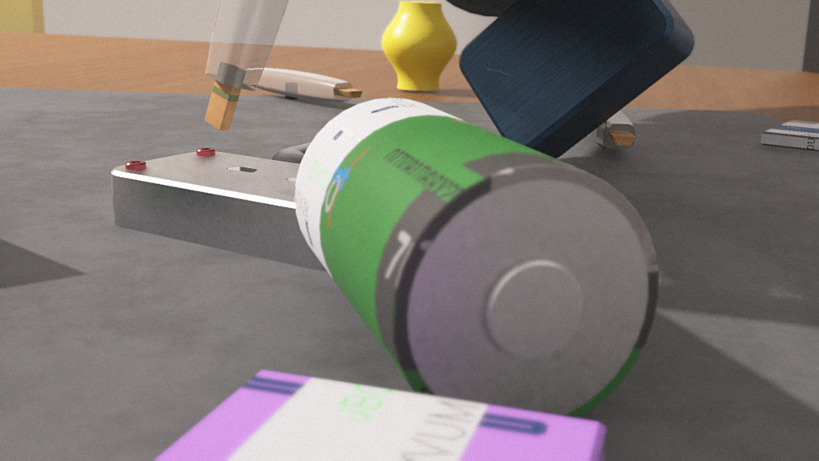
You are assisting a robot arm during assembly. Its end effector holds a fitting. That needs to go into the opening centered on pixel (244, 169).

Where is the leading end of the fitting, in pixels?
(218, 126)
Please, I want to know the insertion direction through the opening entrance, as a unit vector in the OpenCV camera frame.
[-0.03, 0.97, 0.25]
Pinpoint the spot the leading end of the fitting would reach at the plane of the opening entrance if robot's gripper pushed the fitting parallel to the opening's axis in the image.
(219, 184)
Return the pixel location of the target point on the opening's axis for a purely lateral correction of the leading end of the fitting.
(243, 115)
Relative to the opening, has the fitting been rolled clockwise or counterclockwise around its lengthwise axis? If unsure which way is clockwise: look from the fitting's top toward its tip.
Clockwise
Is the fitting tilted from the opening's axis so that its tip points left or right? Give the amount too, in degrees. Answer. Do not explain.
Left, 16.4 degrees
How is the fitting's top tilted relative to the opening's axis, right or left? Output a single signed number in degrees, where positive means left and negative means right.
-16.4
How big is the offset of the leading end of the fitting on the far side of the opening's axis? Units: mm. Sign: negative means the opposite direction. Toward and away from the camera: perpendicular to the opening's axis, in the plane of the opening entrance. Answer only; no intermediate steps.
-15.6
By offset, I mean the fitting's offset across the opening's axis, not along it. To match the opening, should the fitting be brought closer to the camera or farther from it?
Farther
